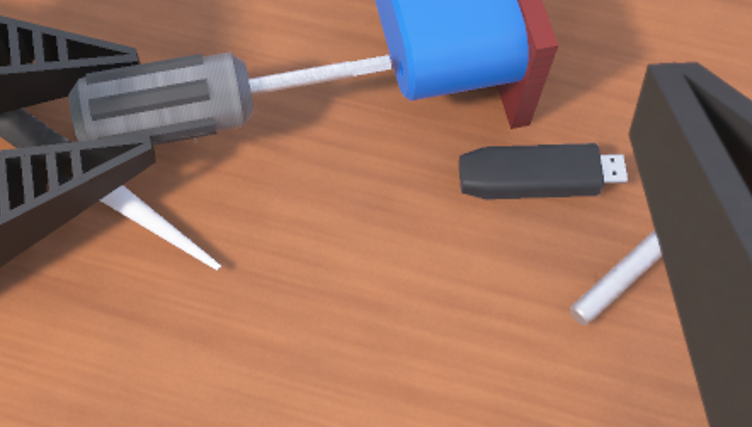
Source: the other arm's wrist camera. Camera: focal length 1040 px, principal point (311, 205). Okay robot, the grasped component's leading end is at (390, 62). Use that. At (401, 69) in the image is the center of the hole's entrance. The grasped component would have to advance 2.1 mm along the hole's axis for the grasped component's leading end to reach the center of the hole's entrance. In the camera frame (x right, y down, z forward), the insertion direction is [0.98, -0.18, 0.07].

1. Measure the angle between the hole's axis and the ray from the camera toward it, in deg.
80 degrees

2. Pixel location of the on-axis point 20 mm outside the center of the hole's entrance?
(322, 83)

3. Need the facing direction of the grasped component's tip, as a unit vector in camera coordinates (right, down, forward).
[0.98, -0.18, 0.07]

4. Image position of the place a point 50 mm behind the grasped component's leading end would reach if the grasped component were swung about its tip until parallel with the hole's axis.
(192, 97)

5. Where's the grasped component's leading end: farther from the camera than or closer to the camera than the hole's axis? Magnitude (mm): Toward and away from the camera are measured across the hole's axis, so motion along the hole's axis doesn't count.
Can't tell exactly from this view: probably between 3 mm closer and 7 mm farther. I'd look again from closer, or from another side.

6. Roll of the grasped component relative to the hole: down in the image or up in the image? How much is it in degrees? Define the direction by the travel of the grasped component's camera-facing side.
Hard to tell from this view: probably between 38 degrees up and 11 degrees down. A closer look or another angle would help.

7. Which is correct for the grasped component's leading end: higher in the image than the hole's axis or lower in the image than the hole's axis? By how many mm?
Higher, 2 mm

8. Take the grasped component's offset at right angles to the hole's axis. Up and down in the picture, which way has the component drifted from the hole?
Up
